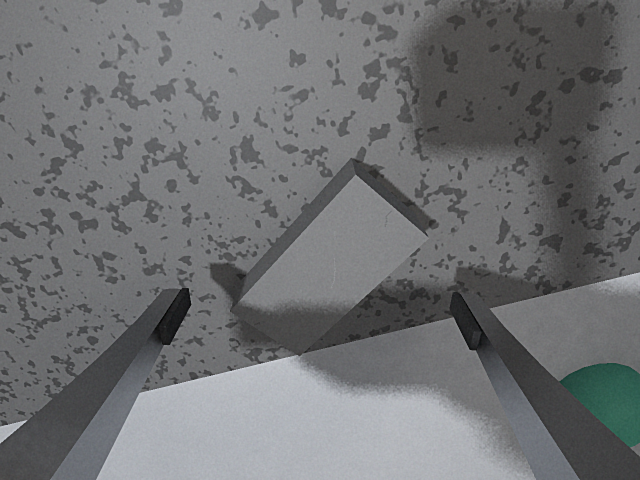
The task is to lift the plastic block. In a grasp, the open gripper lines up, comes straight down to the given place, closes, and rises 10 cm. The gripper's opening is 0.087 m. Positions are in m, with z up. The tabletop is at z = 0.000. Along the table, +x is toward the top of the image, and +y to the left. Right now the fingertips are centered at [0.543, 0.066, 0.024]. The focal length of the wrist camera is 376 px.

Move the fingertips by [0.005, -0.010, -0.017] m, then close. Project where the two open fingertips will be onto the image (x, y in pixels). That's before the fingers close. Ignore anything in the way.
[230, 257] and [465, 261]

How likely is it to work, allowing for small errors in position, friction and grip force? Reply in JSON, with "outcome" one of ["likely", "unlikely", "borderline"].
{"outcome": "likely"}

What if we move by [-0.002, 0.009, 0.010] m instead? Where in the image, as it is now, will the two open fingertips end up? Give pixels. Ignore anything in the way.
[153, 319] and [431, 324]

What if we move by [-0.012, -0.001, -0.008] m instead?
[205, 311] and [441, 315]

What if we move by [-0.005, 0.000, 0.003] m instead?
[189, 313] and [451, 317]
